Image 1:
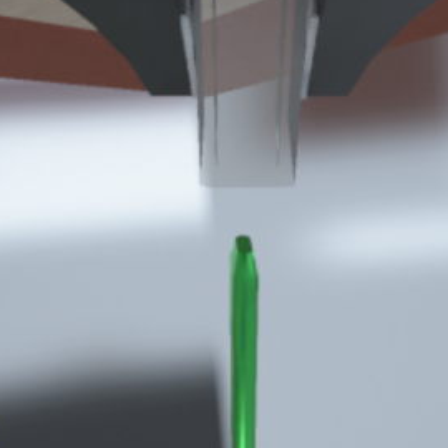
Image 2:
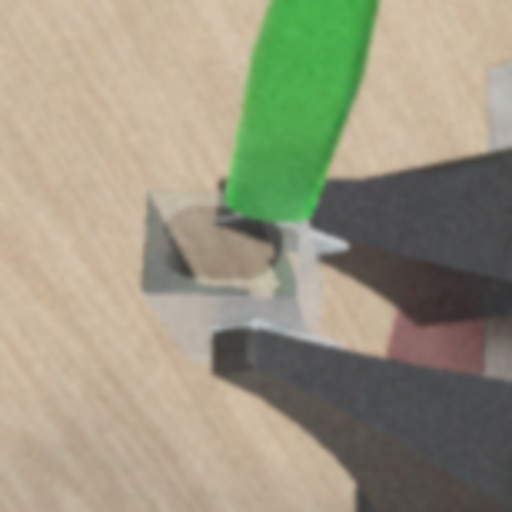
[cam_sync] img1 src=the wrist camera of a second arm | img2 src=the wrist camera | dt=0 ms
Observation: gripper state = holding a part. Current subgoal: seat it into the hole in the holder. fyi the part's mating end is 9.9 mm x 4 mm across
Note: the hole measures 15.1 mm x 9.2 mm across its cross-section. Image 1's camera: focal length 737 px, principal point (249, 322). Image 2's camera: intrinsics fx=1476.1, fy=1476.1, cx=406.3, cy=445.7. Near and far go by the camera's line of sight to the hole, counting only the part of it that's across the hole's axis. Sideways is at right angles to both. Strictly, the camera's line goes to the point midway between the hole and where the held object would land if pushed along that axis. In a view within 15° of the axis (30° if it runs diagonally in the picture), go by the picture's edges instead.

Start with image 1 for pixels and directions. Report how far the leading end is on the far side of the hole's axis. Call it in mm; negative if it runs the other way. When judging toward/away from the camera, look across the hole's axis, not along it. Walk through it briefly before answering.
Image 1: leading end at (243, 244), hole at (246, 151)
Image 2: leading end at (266, 210), hole at (221, 242)
Let g be the gap along the axis, d the offset away from image 1's camera, and s the offset to the right in image 1
s ≈ -0.2 mm
In image 1 it looks 14.0 mm out along the axis: 0.85 g - 0.53 d = 14.0
In image 2 it looks 6.2 mm across the axis (right is positive): -0.9 d - 0.43 s = 6.2
Solving: g = 12.2 mm, d = -6.8 mm
=> -6.8
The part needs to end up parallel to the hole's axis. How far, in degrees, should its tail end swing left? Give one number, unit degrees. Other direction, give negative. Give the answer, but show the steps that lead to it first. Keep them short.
Leading end at (243, 244)
30 mm back along its center line: (243, 392)
If it were straight, that would be at (241, 371)
The difference has a component of 1.7 px right
At about 5.53 px/mm, that's 1.7 / 5.53 = 0.3 mm
Its tail end leans asin(0.3 / 30) = 1° that way, so its leading end points left
=> 1
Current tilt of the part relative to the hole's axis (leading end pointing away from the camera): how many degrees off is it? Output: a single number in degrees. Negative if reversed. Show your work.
Leading end at (243, 244)
30 mm back along its center line: (243, 392)
If it were straight, that would be at (241, 371)
The difference has a component of 23.1 px toward the camera
At about 4.24 px/mm, that's 23.1 / 4.24 = 5.4 mm
Its tail end leans asin(5.4 / 30) = 10° that way, so its leading end points away from the camera
=> 10
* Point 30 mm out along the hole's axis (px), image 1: (244, 297)
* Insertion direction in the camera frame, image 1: [0.02, -0.70, -0.71]
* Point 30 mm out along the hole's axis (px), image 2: (182, 158)
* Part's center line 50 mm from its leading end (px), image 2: (317, 31)
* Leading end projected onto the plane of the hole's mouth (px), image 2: (276, 241)
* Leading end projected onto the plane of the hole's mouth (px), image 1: (245, 177)
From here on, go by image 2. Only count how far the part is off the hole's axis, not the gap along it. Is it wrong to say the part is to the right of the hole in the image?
No
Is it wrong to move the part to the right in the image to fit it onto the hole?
Yes
